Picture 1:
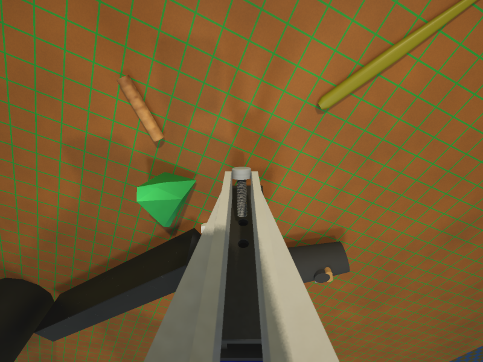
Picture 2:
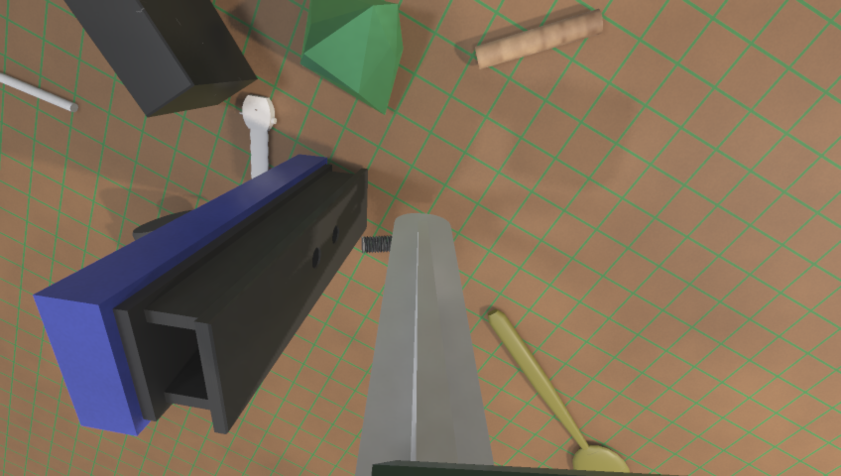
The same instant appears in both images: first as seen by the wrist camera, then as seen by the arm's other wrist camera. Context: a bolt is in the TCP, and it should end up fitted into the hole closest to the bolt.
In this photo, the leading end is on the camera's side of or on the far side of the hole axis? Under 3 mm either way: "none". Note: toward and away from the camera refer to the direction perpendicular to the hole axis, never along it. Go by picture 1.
Camera's side
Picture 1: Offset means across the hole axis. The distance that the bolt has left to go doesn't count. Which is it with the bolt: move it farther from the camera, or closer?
Move it farther from the camera, 6 mm.
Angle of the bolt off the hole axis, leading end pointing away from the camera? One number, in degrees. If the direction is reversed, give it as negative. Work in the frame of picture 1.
-21.3
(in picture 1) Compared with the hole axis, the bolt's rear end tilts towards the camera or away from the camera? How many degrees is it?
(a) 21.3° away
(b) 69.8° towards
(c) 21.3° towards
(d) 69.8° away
a
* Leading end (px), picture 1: (242, 215)
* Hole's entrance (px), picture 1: (243, 222)
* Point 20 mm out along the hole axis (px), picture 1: (243, 197)
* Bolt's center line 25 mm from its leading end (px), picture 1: (241, 174)
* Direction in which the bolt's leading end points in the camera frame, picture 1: [0.02, 0.98, 0.19]
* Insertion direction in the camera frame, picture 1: [0.00, 0.84, 0.54]
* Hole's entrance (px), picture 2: (335, 234)
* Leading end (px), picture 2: (362, 244)
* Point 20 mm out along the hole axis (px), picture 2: (391, 242)
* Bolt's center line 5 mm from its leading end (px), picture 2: (377, 244)
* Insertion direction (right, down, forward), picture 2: [-0.99, -0.13, 0.09]
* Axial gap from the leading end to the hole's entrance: 11 mm
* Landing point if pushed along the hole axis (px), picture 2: (329, 240)
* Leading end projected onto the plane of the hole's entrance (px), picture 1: (242, 228)
